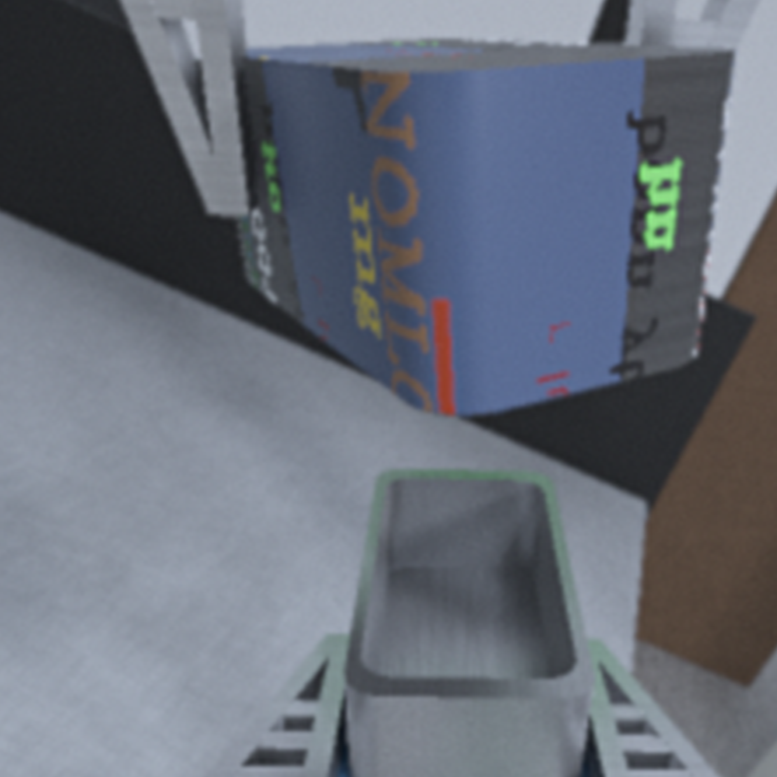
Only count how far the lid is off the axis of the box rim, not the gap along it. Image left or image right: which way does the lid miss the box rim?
Image left

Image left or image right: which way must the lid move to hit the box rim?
Image right

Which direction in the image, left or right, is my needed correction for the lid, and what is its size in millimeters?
Right, 4 mm

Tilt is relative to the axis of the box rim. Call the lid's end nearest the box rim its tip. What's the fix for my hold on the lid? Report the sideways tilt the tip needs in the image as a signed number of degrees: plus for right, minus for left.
-4°

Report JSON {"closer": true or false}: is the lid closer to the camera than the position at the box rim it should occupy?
{"closer": false}

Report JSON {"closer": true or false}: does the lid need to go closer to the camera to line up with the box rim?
{"closer": true}
